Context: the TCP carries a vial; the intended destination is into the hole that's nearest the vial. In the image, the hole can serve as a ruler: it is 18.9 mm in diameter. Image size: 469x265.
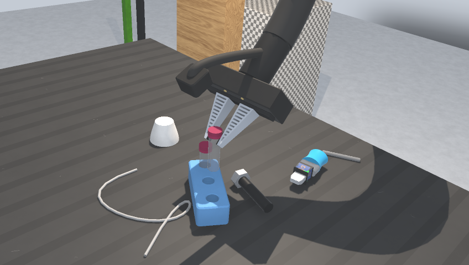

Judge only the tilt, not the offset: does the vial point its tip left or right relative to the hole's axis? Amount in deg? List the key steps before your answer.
Tip at [213, 168]
50 mm back along its center line: [214, 141]
If it were straight, that would be at [214, 141]
The difference has a component of 0.1 px left
At about 0.67 px/mm, that's 0.1 / 0.67 = 0.1 mm
Its back end leans asin(0.1 / 50) = 0° that way
Answer: 0 degrees

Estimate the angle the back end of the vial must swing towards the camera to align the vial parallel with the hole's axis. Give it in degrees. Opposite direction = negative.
0

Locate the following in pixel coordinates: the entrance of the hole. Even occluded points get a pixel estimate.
[208, 180]

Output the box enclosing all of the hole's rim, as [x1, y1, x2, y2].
[202, 176, 214, 184]

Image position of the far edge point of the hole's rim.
[208, 176]

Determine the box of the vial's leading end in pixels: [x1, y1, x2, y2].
[208, 165, 218, 171]

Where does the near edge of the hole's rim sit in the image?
[208, 184]

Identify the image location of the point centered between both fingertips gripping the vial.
[213, 142]

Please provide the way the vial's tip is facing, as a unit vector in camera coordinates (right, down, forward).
[-0.07, 0.86, 0.51]

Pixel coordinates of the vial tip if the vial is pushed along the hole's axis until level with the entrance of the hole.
[212, 177]

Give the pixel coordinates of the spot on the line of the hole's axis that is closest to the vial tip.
[208, 171]
